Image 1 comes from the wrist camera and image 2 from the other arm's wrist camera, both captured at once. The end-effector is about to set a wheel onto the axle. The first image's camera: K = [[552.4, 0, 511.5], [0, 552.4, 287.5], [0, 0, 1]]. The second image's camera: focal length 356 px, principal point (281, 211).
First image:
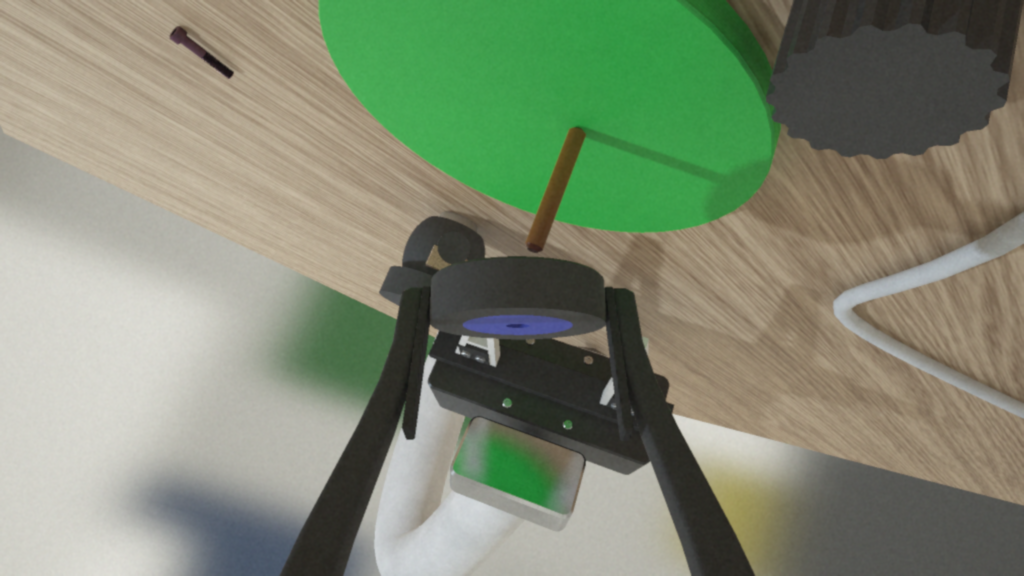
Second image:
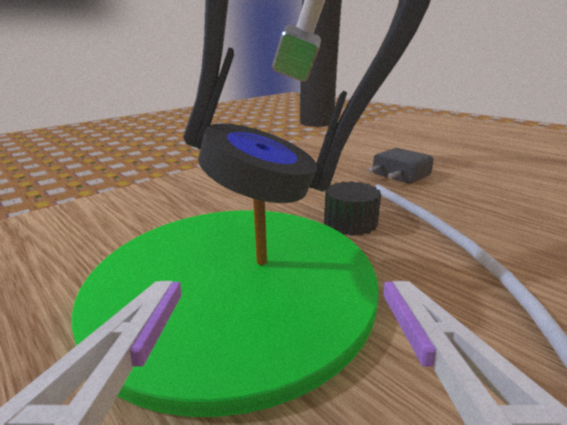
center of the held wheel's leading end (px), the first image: (517, 280)
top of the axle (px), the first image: (532, 250)
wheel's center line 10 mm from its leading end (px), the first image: (517, 316)
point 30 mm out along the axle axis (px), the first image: (493, 353)
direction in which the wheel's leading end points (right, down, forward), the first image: [0.00, -0.97, 0.24]
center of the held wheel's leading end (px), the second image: (253, 174)
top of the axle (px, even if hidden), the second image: (258, 189)
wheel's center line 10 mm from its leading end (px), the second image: (261, 152)
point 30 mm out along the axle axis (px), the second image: (255, 120)
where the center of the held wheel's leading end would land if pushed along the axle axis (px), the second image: (254, 192)
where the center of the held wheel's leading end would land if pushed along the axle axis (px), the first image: (528, 253)
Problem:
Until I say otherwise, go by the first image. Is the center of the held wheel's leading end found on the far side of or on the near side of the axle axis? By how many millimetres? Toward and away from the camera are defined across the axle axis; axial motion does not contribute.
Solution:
far side, 4.2 mm
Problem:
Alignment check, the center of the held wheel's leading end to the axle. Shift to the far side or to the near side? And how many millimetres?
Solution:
near side, 4.2 mm
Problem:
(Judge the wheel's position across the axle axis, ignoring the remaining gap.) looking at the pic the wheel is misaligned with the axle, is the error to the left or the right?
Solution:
to the left
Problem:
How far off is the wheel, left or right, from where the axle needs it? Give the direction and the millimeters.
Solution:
0.8 mm left
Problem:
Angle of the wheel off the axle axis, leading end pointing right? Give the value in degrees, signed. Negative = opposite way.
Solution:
-20
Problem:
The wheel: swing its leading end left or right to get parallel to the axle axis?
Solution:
right
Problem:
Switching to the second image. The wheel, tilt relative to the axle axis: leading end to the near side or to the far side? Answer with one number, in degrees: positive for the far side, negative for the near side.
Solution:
+3
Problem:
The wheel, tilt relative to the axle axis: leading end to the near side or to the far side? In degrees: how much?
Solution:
far side, 3 degrees
